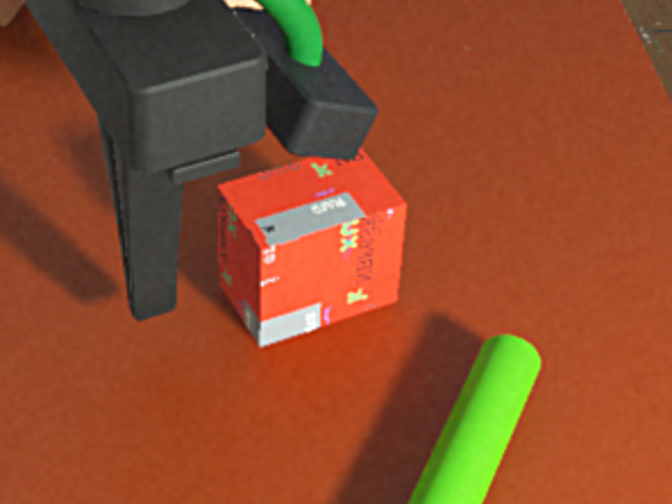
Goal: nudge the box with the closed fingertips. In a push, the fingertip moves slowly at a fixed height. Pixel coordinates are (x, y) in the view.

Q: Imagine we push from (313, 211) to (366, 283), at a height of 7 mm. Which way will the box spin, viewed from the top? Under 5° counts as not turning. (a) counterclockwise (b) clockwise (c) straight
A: b

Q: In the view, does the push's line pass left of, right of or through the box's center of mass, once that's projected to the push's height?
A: Right of it

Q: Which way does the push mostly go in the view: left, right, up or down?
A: down
